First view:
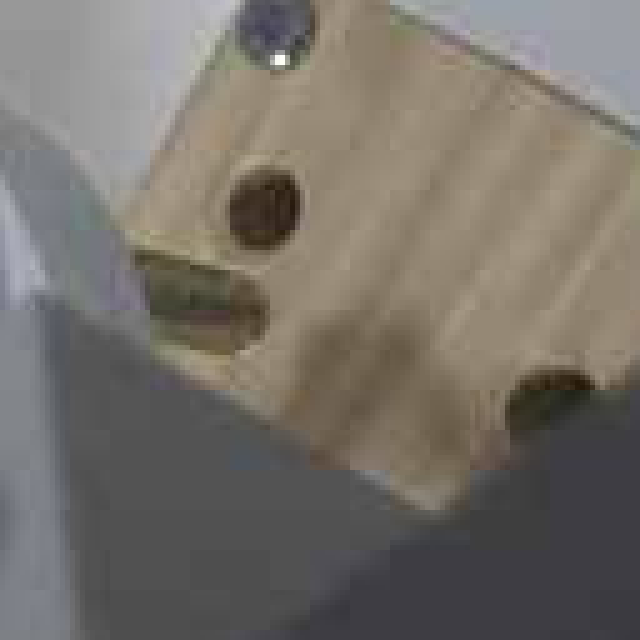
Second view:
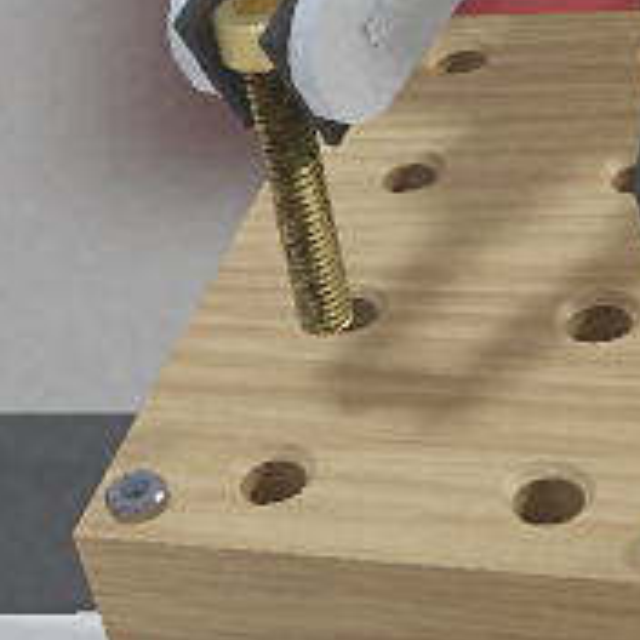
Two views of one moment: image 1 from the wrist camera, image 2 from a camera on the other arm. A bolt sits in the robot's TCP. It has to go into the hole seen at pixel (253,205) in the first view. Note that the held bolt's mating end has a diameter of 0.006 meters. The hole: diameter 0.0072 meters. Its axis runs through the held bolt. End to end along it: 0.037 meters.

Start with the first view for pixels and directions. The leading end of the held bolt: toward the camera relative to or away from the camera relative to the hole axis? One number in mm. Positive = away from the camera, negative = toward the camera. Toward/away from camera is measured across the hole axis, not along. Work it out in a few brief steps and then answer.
The first view: tip at (239, 315), hole at (253, 205)
The second view: tip at (326, 320), hole at (271, 473)
Let g be the gap along the axis, d the offset away from the first view's camera, and s the offset downward in the first view
s ≈ 8.2 mm
In the first view it looks -1.3 mm out along the axis: 0.6 g + 0.8 d - 0.04 s = -1.3
In the second view it looks 14.2 mm out along the axis: 0.77 g - 0.63 d - 0.09 s = 14.2
Solving: g = 11.4 mm, d = -9.8 mm
Answer: -9.8
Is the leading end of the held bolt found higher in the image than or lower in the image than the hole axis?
lower
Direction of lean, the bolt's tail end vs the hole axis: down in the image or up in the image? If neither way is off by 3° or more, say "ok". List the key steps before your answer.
Tip at (239, 315)
10 mm back along its center line: (148, 295)
If it were straight, that would be at (149, 294)
The difference has a component of 0.5 px down in the image
At about 15.07 px/mm, that's 0.5 / 15.07 = 0.0 mm
Its tail end leans asin(0.0 / 10) = 0° that way
Answer: ok
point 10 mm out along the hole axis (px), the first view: (175, 182)
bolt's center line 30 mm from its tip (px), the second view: (274, 72)
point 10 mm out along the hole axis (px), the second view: (252, 399)
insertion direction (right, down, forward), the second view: [0.22, 0.81, 0.55]
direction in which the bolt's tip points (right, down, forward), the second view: [0.21, 0.81, 0.55]
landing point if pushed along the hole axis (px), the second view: (344, 403)
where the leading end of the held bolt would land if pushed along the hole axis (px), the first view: (329, 335)
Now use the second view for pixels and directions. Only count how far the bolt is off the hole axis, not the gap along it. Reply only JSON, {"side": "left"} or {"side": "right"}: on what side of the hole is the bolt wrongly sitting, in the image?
{"side": "right"}
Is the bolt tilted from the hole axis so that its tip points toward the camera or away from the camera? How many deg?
0°
